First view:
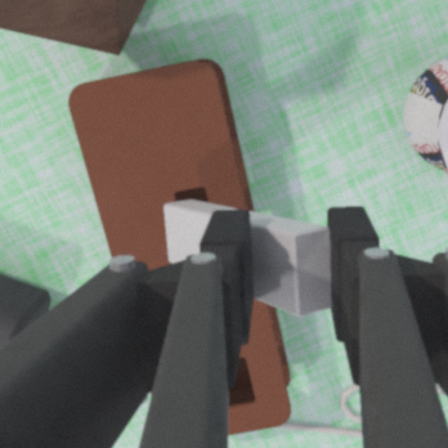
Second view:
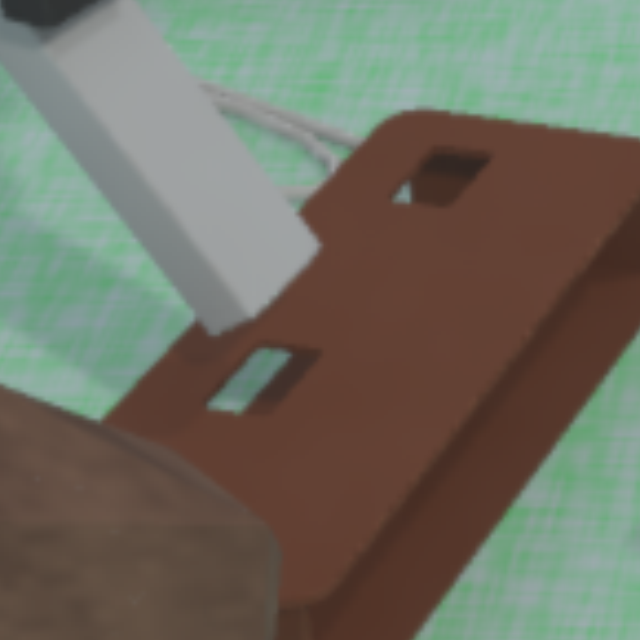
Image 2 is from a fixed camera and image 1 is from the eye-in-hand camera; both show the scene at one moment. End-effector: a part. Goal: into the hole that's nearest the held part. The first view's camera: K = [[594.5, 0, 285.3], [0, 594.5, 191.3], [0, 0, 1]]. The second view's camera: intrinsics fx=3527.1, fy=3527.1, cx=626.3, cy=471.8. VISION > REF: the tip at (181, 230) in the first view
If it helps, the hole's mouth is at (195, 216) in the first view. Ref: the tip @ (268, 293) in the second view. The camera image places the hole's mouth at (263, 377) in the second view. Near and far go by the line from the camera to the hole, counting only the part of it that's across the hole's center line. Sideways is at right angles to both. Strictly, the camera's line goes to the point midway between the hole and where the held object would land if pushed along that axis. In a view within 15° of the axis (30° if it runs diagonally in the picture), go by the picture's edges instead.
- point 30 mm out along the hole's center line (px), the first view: (181, 242)
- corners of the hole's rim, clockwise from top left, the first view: (172, 192), (204, 186), (217, 239), (186, 245)
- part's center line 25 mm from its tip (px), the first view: (214, 241)
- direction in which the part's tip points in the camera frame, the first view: [-0.56, -0.07, 0.83]
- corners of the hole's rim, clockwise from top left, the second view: (258, 339), (326, 350), (267, 417), (198, 405)
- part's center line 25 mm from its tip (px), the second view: (168, 162)
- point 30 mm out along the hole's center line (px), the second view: (242, 207)
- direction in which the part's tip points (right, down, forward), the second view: [0.57, 0.77, 0.27]
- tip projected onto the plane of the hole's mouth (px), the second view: (278, 380)
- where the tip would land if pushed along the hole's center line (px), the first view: (188, 217)
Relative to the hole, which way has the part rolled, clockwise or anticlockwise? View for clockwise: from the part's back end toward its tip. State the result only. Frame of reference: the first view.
clockwise
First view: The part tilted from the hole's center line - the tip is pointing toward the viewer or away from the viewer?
away
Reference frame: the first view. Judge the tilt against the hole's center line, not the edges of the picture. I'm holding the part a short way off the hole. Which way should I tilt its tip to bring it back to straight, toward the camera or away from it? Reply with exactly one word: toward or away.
toward
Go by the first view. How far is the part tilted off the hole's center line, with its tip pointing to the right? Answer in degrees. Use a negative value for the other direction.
-25
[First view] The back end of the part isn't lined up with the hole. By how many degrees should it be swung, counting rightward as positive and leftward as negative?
-25°
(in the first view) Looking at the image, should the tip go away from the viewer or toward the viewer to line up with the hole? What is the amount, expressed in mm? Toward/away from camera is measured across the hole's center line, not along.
toward, 1.7 mm
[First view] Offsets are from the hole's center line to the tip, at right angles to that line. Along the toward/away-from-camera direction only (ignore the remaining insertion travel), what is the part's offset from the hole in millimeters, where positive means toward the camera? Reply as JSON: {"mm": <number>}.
{"mm": -1.7}
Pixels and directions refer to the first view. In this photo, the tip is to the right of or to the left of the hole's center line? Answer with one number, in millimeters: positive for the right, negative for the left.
-2.1
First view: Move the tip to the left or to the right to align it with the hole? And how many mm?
right, 2.1 mm
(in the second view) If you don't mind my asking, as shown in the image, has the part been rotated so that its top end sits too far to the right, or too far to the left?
Its top end sits 30° too far to the left.
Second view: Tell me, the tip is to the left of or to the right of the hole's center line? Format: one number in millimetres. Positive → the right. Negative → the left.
2.4
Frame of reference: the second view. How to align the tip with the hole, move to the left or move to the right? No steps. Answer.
left
